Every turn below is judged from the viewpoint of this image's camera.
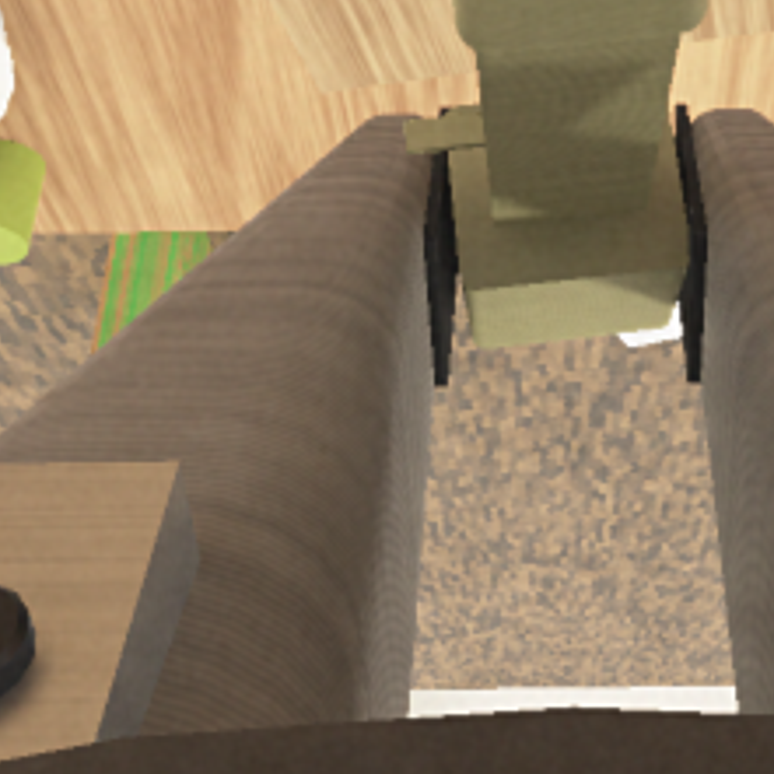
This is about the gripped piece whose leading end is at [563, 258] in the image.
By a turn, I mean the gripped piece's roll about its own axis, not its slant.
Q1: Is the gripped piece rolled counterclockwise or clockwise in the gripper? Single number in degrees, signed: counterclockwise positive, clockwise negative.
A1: +6
